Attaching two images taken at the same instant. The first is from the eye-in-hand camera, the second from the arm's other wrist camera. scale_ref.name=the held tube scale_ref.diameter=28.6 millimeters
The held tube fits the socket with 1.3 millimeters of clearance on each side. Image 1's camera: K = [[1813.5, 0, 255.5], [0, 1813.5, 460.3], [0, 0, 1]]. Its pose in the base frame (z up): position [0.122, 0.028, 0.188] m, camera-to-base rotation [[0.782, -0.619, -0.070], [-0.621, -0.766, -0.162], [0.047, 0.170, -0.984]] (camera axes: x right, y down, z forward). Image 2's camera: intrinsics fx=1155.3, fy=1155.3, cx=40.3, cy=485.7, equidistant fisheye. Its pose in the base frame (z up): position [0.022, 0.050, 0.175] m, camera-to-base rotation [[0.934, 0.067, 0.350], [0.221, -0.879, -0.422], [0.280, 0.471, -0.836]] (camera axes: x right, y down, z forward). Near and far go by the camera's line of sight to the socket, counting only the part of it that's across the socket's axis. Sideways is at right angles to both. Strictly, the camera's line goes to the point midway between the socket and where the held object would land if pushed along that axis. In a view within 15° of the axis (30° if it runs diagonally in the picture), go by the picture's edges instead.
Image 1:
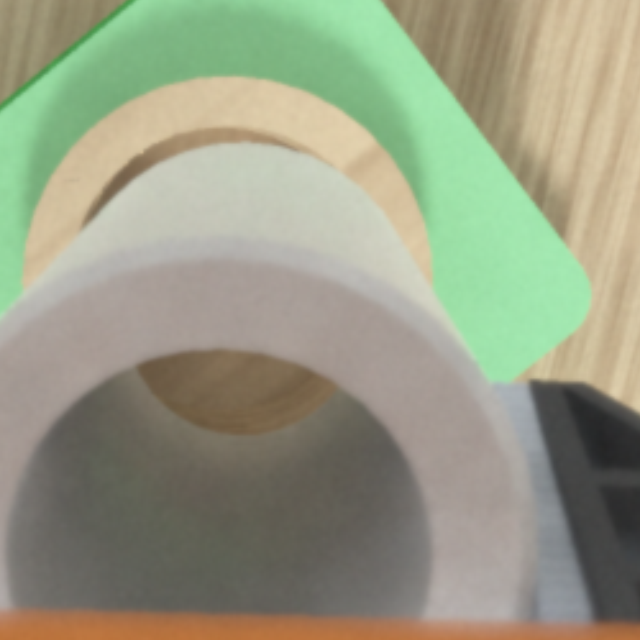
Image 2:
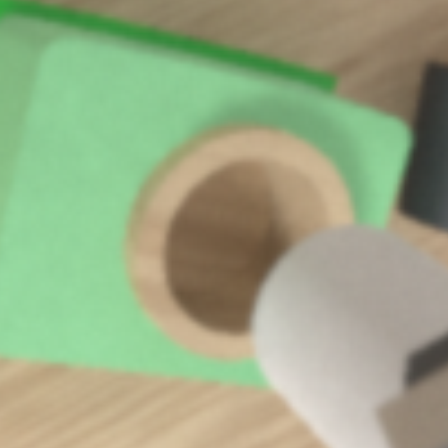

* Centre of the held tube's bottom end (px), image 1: (242, 321)
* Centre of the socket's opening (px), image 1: (228, 285)
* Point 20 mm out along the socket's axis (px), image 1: (236, 303)
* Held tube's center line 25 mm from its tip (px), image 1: (236, 378)
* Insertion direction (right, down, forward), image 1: [-0.05, -0.17, 0.98]
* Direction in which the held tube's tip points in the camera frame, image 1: [0.01, -0.23, 0.97]
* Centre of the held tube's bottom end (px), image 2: (345, 318)
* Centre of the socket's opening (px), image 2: (249, 248)
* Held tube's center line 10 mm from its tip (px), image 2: (375, 344)
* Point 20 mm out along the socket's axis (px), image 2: (306, 288)
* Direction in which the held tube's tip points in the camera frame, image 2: [-0.20, -0.48, 0.86]
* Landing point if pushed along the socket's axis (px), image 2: (248, 250)
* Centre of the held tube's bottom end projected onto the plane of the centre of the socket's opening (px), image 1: (229, 290)

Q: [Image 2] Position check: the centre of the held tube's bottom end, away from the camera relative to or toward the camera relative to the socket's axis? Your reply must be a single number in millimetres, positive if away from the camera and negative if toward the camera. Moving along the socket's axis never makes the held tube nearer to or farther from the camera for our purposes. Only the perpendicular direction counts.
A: 0.0

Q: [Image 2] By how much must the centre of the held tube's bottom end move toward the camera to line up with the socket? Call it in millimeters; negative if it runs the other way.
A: 0.0

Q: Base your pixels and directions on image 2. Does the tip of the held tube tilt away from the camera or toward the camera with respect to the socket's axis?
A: Away

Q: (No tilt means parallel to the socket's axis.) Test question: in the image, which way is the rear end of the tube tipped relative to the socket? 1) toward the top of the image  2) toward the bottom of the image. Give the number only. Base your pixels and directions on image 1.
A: 2
